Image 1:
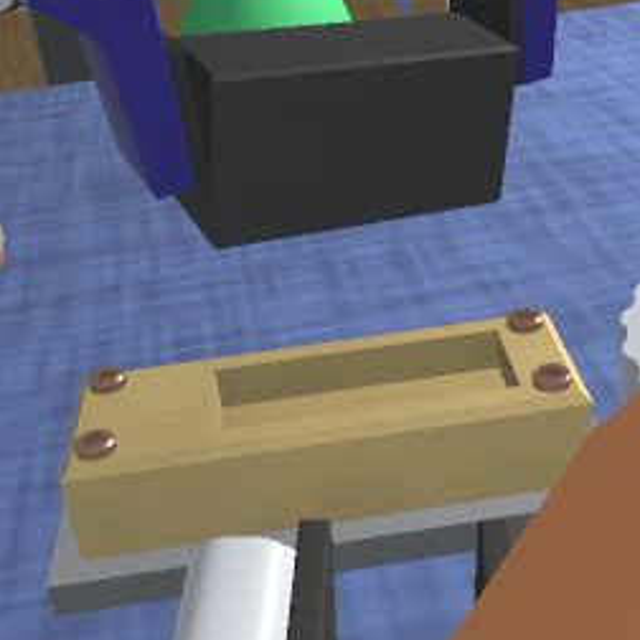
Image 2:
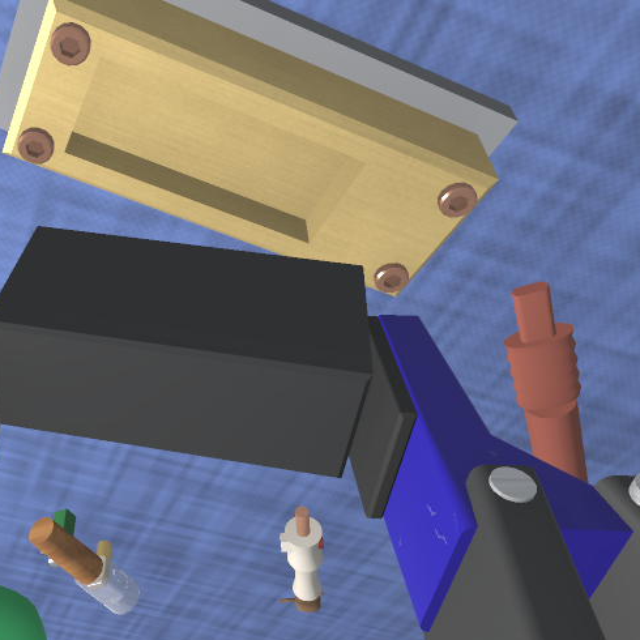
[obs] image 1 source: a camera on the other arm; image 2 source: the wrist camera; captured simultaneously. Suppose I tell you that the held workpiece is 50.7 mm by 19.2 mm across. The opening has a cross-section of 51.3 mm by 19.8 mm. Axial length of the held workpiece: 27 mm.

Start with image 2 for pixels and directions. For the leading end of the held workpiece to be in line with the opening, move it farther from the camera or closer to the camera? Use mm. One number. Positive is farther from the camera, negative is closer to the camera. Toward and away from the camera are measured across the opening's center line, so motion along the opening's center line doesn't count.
-7.3

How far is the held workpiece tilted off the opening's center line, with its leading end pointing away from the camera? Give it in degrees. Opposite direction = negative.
7

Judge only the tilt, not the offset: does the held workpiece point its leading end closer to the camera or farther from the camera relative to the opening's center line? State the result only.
farther

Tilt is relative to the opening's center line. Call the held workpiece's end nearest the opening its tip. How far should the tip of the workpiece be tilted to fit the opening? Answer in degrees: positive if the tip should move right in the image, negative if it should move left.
-6°

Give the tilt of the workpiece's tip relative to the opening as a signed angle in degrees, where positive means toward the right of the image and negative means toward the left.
+6°

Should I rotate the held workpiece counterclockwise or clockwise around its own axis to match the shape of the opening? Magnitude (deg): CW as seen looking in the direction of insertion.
clockwise, 20°

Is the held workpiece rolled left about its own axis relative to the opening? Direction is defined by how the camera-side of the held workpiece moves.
yes
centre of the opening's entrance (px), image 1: (362, 377)
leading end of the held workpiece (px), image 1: (340, 202)
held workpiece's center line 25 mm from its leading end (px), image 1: (346, 55)
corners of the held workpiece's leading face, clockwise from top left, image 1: (179, 201), (443, 162), (494, 202), (217, 250)
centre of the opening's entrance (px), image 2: (213, 157)
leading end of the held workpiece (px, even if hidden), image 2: (191, 293)
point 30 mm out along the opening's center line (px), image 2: (215, 260)
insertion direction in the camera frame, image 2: [0.08, -0.71, 0.70]
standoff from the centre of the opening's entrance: 29.4 mm
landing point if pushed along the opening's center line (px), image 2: (193, 192)
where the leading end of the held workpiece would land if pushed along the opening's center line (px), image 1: (359, 354)
